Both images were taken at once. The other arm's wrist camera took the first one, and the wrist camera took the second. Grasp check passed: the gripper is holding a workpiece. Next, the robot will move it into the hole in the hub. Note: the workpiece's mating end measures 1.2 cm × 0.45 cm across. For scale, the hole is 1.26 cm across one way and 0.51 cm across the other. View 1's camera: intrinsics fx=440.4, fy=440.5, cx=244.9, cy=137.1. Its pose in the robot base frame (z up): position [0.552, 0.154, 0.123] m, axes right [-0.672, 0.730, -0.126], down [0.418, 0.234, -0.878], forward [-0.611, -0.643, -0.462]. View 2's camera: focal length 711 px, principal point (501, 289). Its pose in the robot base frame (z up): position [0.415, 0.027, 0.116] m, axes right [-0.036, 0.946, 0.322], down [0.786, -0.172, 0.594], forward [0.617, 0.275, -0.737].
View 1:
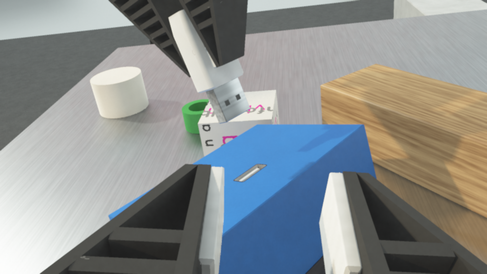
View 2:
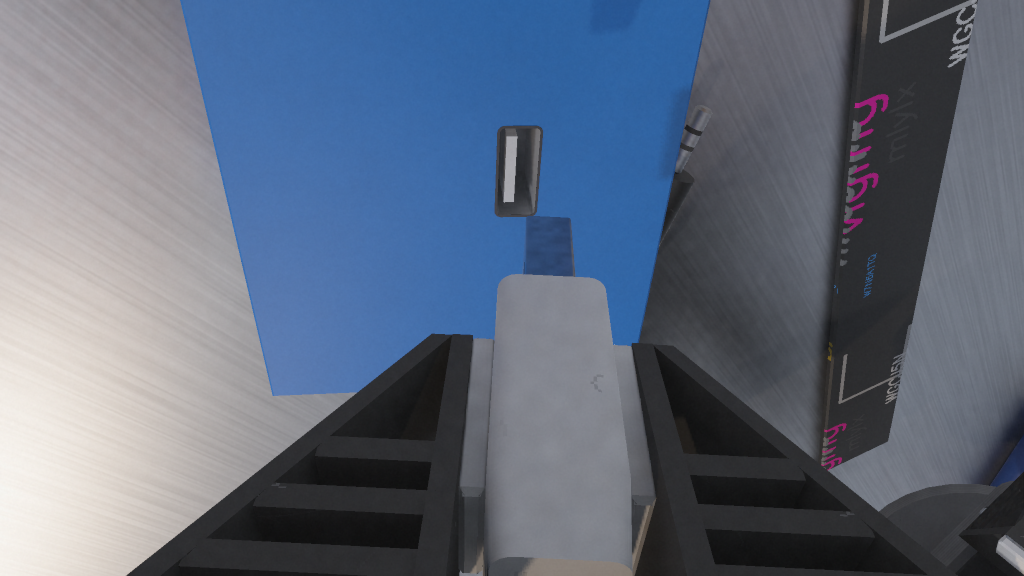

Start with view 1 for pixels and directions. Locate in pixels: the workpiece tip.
(235, 116)
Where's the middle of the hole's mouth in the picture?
(250, 172)
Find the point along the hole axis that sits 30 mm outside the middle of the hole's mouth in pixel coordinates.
(224, 93)
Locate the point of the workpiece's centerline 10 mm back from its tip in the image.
(223, 89)
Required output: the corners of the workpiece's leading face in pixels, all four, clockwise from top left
(218, 124), (242, 110), (251, 108), (226, 122)
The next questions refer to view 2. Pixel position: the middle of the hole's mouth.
(517, 173)
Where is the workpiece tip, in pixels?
(544, 263)
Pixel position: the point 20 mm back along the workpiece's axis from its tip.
(547, 405)
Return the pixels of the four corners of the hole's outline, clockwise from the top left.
(500, 128), (540, 128), (534, 214), (496, 215)
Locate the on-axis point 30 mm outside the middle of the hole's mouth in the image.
(552, 325)
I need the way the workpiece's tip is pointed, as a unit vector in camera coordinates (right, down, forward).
[0.03, -0.62, 0.79]
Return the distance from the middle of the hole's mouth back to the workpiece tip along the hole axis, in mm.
21
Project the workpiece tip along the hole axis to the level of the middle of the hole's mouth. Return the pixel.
(521, 165)
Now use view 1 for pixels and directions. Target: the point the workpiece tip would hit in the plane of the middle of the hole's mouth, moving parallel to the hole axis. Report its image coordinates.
(253, 171)
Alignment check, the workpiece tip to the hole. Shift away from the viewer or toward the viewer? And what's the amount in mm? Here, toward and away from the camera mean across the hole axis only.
0 mm
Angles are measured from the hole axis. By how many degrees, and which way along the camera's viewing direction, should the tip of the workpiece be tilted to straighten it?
5.6° away from the camera
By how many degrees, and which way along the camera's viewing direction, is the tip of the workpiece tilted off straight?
5.6° toward the camera
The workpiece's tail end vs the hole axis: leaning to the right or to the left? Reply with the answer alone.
Left
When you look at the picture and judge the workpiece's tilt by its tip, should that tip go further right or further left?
The tip should go further left.
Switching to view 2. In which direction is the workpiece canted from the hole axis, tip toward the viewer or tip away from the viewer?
Away
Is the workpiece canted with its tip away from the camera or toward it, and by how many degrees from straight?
Tip away from the camera, 1.8°
